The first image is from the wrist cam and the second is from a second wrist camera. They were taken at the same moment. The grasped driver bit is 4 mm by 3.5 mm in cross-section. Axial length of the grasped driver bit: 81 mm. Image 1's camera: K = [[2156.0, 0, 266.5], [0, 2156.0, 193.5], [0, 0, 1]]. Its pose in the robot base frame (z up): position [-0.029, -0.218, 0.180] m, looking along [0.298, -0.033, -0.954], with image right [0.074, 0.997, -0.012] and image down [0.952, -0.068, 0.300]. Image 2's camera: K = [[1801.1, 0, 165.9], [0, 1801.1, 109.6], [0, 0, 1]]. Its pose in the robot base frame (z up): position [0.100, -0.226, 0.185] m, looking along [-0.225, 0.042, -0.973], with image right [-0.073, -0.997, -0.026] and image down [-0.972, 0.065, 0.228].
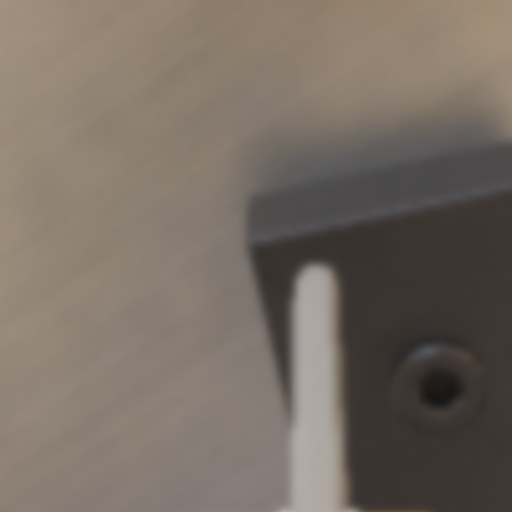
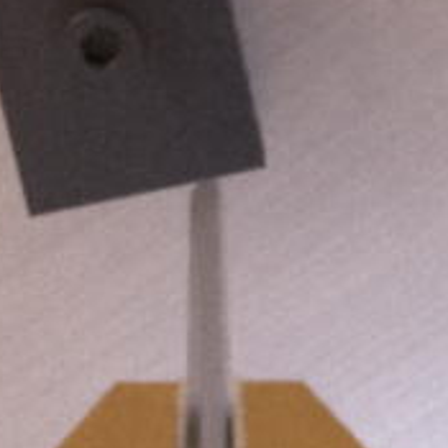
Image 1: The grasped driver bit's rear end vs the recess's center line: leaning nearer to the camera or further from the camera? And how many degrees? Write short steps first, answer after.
If it were straight, the grasped driver bit would be seen about 20° from end-on
It's seen about 18° from end-on
Its rear end leans 20 - 18 = 2° nearer to the camera, so its tip points further from the camera
So: nearer, 2°
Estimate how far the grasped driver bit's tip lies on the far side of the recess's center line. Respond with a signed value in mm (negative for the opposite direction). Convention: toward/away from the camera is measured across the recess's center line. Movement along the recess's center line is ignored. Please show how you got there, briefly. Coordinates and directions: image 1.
Tip at (316, 283), recess at (440, 392)
Gap along the axis ≈ 9.4 mm
Pushed straight in, it lands at (315, 252)
Its miss has a component of 152.1 px nearer to the camera
Scale that way ≈ 9.08 px/mm
Offset = 152.1 / 9.08 = 16.8 mm
So: -16.8
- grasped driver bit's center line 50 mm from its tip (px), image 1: (318, 484)
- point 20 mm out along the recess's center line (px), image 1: (453, 473)
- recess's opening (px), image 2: (100, 48)
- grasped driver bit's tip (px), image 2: (207, 193)
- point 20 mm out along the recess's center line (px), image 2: (88, 84)
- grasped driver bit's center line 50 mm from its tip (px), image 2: (208, 363)
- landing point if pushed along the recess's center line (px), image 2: (207, 172)
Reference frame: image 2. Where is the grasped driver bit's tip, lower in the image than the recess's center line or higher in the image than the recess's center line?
lower
